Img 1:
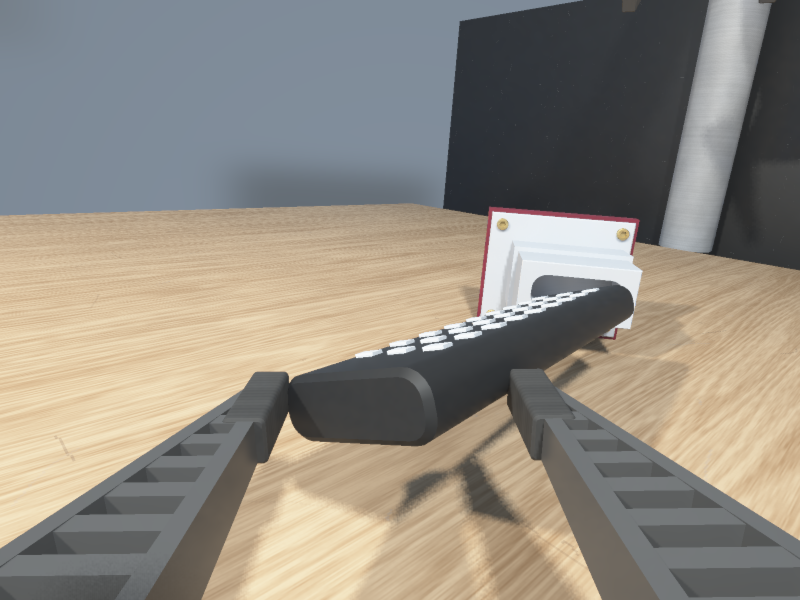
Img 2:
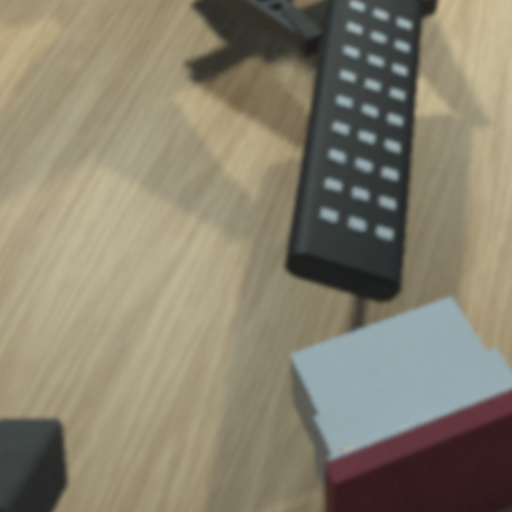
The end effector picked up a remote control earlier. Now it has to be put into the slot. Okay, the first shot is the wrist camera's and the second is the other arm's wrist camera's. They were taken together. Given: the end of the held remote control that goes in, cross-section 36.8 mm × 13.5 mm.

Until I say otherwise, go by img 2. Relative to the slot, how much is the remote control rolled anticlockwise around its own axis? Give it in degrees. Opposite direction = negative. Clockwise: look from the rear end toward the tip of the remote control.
20.5
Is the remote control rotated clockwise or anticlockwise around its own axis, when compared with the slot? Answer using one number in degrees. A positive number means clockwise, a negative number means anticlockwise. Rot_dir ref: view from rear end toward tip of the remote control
-20.5
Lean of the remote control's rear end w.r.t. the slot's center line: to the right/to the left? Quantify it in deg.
29.3° right
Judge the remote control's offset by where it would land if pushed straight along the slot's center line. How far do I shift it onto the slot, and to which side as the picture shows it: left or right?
3 mm to the left
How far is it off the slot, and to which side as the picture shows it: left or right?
3 mm to the right
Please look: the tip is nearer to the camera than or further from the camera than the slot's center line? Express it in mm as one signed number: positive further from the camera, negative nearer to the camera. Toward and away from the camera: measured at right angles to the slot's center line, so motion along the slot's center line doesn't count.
-1
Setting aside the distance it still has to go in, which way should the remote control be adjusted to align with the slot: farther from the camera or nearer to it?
Farther
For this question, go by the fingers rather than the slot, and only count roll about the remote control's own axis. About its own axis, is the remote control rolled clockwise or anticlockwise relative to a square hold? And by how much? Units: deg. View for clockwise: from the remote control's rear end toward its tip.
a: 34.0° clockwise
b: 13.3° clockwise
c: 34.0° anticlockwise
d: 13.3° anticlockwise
d
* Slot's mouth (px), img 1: [576, 295]
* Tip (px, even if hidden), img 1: [583, 307]
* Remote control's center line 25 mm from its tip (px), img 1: [560, 317]
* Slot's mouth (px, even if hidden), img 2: [370, 350]
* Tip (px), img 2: [342, 281]
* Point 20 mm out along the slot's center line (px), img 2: [342, 299]
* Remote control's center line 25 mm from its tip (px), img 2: [350, 216]
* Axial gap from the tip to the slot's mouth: 25 mm
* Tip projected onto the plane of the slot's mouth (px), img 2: [378, 344]
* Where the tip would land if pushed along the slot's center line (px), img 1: [571, 290]
